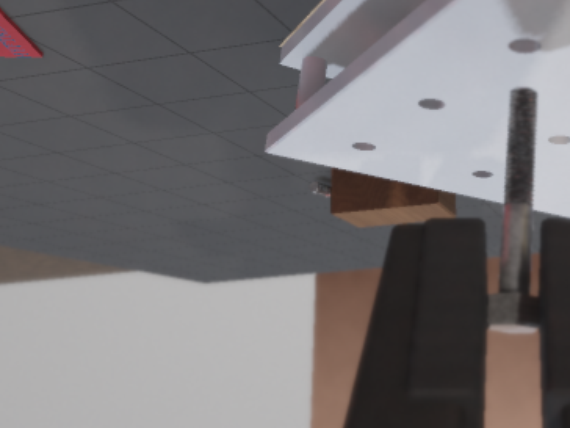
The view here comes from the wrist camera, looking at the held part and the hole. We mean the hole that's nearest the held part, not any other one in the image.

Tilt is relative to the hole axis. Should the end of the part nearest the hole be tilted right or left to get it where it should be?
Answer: left
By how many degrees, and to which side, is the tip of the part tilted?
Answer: 2° to the right
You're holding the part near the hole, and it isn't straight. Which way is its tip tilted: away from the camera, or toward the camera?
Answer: away
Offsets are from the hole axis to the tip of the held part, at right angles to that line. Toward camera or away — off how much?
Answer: 1 mm away from the camera.
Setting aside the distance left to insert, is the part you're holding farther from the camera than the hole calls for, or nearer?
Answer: Farther
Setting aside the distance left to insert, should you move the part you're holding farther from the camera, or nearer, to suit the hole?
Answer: Nearer
